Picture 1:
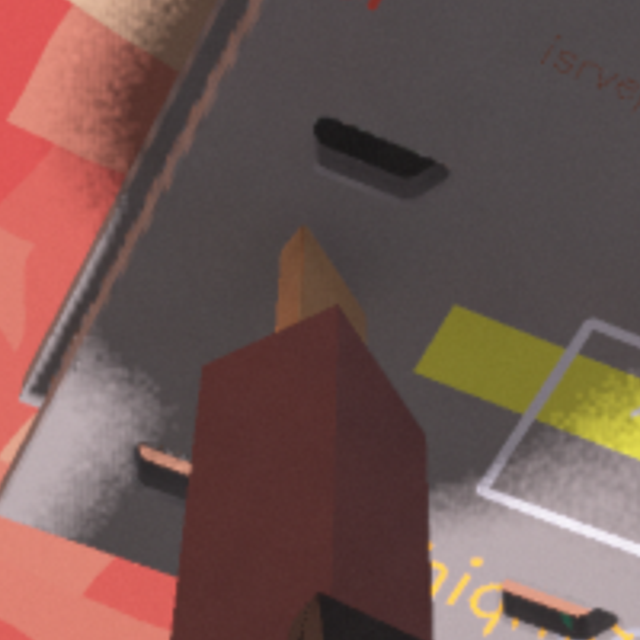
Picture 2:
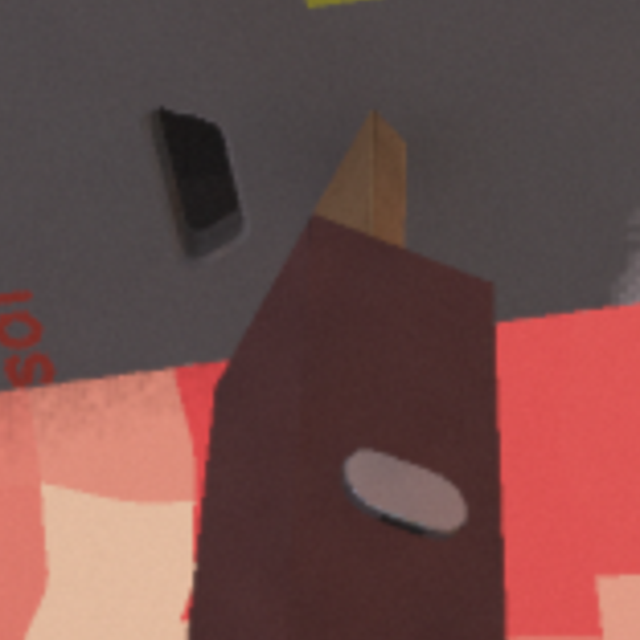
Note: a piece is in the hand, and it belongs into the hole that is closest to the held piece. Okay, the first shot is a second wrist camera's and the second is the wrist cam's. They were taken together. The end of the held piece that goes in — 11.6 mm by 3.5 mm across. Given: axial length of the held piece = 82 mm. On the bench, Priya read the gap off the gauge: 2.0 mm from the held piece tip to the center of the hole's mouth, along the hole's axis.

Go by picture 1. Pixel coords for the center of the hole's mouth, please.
(375, 165)
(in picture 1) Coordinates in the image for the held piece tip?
(319, 276)
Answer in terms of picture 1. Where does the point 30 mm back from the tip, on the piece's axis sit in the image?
(311, 503)
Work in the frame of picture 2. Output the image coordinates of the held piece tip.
(359, 177)
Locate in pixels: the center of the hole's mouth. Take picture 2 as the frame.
(199, 186)
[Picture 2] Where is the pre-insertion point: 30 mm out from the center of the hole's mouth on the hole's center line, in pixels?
(159, 468)
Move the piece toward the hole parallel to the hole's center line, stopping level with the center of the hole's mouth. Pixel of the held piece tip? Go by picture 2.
(359, 161)
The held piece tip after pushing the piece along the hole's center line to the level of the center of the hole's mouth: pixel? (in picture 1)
(320, 264)
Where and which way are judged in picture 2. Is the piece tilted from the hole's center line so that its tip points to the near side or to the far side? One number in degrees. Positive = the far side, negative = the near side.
0
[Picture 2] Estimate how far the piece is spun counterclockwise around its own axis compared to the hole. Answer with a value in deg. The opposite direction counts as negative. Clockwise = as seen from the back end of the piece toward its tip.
-35
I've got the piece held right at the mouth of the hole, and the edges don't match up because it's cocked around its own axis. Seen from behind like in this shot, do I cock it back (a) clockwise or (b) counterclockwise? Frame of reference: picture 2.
b
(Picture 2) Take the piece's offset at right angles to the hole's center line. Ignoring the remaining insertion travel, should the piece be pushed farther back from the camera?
Yes.
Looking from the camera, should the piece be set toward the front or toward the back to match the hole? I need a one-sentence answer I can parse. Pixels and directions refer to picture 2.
It should be set toward the back.
